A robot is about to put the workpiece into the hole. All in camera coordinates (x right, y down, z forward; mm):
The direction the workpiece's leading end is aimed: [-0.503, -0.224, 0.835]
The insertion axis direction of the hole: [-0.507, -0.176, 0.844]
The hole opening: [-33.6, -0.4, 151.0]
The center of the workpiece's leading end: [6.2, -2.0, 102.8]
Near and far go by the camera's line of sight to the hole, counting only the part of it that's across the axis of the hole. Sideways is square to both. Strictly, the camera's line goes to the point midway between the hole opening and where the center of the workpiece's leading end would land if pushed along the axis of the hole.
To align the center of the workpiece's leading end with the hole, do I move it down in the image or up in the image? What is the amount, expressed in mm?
down, 15 mm

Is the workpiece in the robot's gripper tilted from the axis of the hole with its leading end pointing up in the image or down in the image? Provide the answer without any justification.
up

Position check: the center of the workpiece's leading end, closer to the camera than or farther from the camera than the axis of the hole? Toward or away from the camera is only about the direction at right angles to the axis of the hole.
farther

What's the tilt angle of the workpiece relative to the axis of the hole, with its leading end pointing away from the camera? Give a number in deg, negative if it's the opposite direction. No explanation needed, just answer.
-1
